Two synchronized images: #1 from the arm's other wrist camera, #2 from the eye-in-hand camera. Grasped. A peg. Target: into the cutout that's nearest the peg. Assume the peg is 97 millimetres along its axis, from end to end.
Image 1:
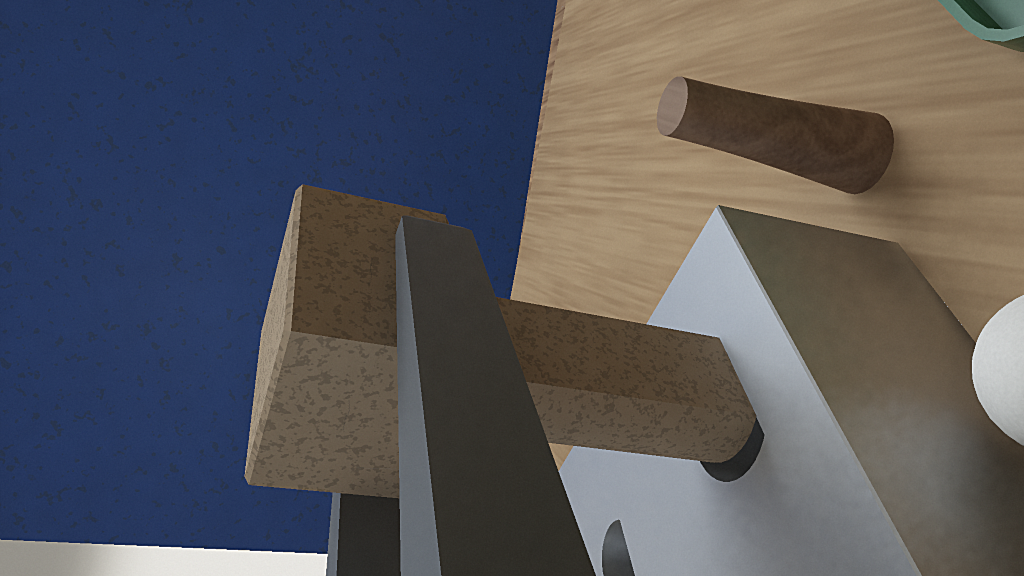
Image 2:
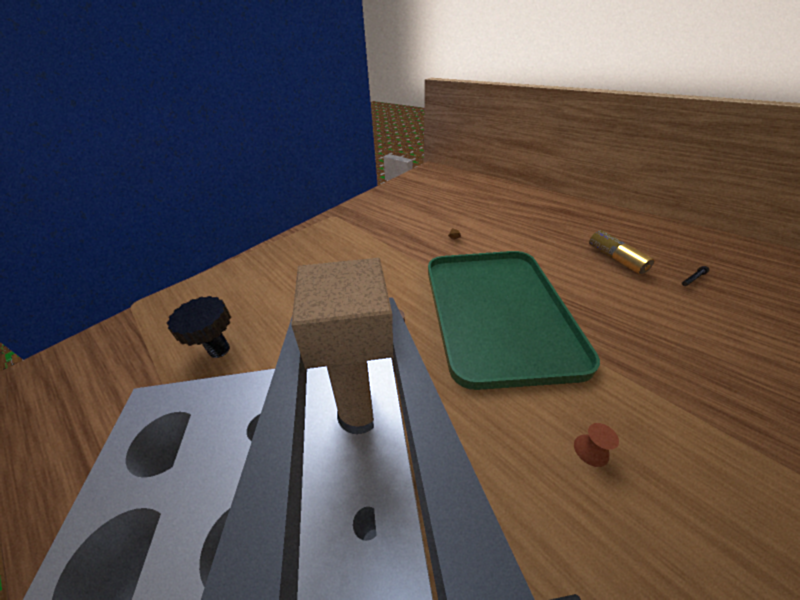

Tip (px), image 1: (718, 398)
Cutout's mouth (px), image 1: (726, 415)
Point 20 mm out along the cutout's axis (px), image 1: (645, 406)
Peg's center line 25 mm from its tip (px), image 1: (619, 383)
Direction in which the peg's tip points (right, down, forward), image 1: [0.93, 0.17, 0.34]
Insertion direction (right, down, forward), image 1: [0.94, 0.15, 0.32]
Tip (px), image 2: (359, 405)
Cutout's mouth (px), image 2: (359, 412)
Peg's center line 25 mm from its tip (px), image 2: (355, 382)
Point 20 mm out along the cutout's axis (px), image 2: (355, 394)
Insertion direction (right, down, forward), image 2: [0.06, 0.74, 0.67]
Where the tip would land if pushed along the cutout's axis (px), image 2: (359, 405)
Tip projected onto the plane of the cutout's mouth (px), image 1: (720, 398)
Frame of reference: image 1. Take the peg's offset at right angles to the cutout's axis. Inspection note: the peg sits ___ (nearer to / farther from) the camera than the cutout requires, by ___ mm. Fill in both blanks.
Farther from, 2.9 mm
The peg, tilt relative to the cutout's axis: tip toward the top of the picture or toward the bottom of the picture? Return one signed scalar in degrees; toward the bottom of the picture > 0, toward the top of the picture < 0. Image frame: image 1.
1
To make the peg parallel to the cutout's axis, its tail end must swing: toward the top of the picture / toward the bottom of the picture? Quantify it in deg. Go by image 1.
1° down
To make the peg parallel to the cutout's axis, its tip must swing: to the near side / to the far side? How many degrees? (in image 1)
1° to the near side
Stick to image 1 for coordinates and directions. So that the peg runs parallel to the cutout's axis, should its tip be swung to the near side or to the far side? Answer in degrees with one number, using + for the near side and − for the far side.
1
